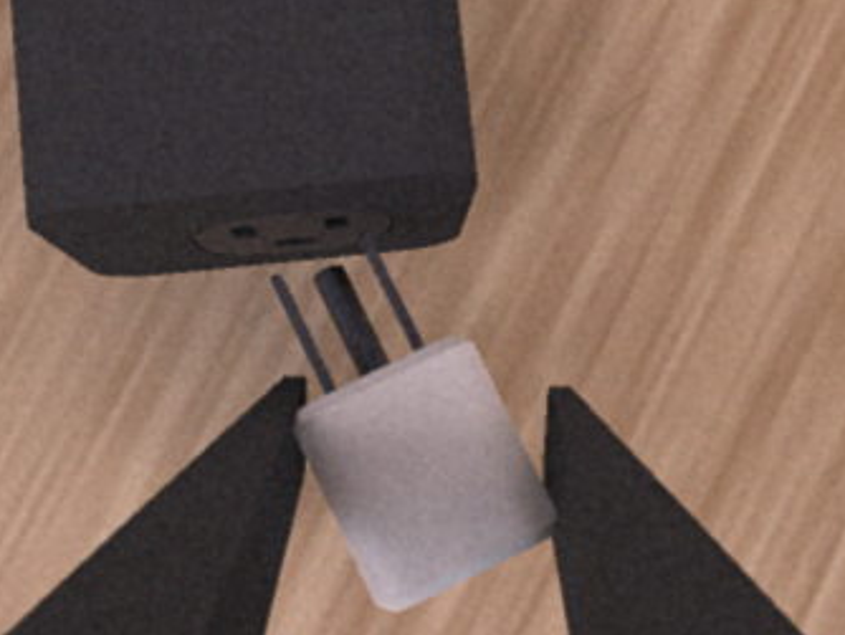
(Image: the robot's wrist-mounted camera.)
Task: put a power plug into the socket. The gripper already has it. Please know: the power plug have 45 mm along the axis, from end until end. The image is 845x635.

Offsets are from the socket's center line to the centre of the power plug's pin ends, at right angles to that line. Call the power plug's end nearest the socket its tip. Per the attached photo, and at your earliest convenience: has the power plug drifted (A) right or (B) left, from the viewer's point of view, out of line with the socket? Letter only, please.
A

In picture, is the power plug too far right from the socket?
Yes

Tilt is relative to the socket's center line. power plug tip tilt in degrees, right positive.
-20

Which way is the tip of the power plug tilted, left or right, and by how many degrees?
Left, 20 degrees

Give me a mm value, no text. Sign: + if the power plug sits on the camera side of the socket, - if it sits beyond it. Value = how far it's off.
5.0

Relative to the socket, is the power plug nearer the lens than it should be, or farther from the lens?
Nearer
